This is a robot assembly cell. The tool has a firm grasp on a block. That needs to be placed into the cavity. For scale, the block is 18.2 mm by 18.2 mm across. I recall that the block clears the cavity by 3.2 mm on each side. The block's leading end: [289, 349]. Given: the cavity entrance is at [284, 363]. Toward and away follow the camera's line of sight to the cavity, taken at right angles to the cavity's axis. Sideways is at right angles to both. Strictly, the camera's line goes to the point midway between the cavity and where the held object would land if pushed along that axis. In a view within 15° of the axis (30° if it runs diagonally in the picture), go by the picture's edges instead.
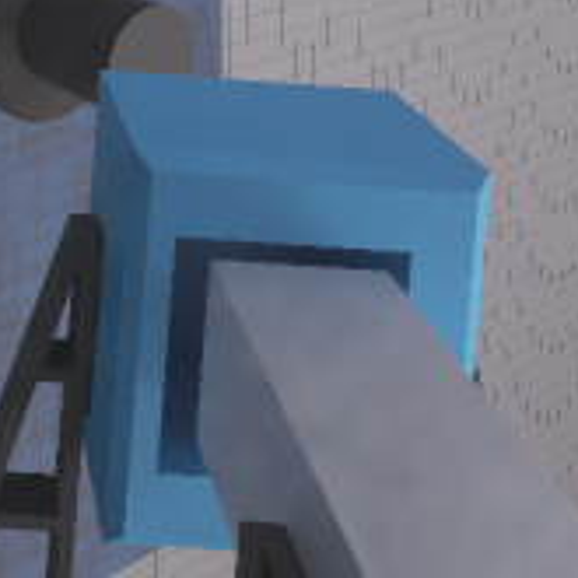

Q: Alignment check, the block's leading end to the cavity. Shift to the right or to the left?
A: left
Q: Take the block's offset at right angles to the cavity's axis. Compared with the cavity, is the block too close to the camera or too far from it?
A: Too close
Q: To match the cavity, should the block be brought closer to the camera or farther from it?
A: Farther
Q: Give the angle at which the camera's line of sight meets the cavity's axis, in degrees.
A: 29.8
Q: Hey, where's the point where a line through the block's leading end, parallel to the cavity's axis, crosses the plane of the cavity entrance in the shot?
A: [286, 344]
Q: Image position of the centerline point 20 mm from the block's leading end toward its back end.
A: [351, 463]
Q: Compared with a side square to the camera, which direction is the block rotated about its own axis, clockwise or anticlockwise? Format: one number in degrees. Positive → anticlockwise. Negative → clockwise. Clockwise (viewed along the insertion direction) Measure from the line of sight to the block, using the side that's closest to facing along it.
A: -32.9
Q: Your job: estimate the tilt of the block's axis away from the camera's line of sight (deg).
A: 29.7
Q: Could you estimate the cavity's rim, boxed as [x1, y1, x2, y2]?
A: [156, 236, 412, 488]
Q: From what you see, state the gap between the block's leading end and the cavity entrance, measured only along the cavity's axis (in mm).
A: 1.1
